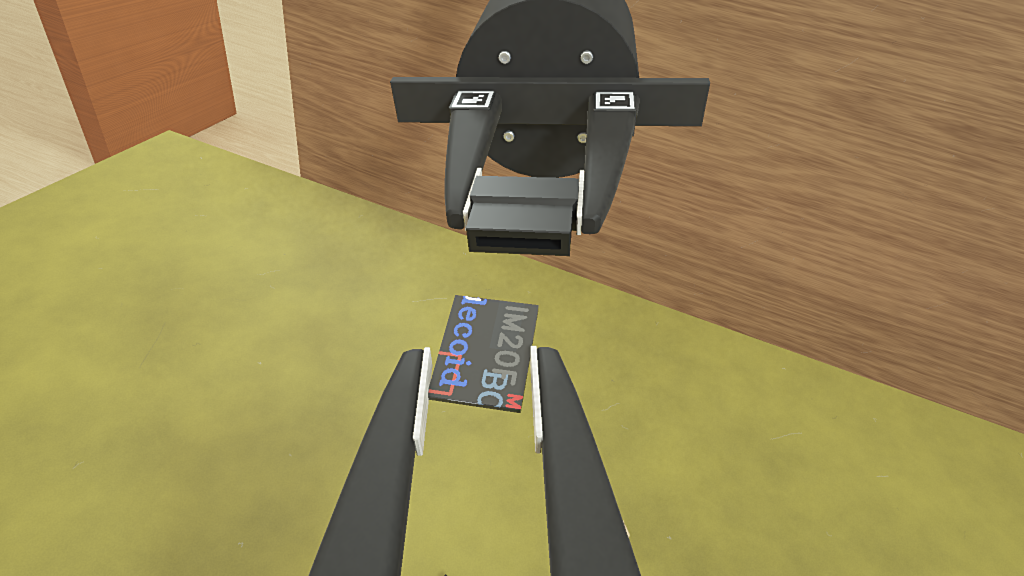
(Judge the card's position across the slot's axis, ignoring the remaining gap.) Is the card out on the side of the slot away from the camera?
Yes

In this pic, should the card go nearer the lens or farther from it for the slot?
Nearer

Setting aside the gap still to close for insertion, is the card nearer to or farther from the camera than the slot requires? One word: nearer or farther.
farther

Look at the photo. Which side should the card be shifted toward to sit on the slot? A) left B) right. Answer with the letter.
B

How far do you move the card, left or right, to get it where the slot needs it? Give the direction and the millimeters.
3 mm right

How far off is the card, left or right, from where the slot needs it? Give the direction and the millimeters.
3 mm left

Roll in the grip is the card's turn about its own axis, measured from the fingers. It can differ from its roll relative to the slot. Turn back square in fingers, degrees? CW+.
+2°

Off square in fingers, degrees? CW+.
-2°

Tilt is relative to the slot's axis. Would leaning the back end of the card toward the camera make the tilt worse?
No

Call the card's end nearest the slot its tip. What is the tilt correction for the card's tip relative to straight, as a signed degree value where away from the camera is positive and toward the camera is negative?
+11°

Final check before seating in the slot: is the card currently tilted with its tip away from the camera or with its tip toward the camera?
It is tilted with its tip 11° toward the camera.

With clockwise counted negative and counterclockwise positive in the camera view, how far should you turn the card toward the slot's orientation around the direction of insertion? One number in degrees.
+3°

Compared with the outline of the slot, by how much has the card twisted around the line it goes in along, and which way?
Clockwise, 3°.
